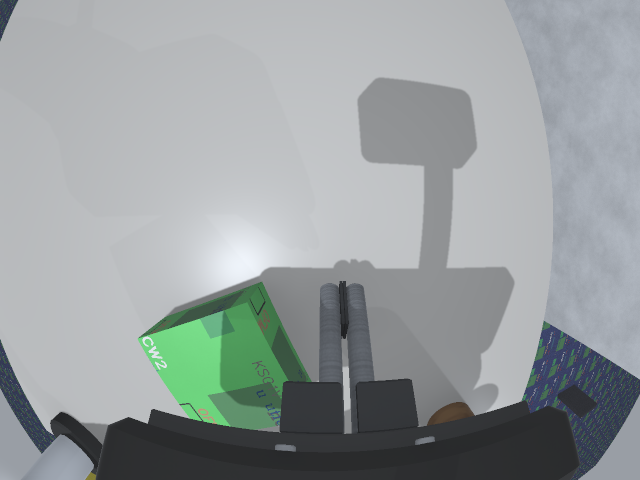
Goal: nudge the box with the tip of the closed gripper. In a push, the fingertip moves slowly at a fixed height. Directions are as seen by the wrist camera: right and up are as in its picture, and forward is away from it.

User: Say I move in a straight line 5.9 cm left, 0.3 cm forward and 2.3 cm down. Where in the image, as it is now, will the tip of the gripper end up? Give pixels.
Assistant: (214, 332)

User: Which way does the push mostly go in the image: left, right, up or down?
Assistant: left

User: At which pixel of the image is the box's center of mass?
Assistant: (228, 367)

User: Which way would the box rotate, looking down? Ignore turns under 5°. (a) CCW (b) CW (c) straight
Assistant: a
